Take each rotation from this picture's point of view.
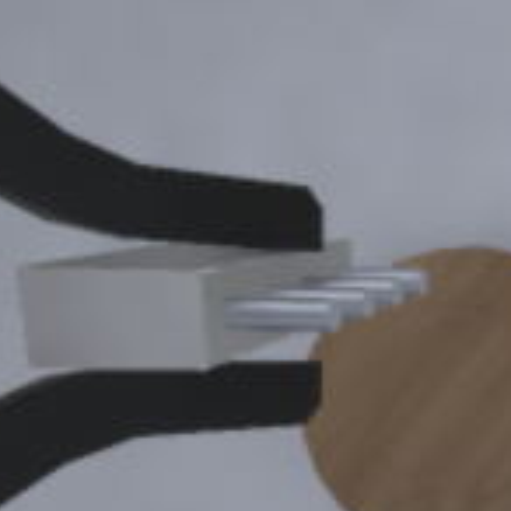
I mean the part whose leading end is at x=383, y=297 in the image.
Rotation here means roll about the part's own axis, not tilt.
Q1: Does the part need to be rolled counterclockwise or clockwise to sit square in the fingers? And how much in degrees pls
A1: Clockwise, 10°
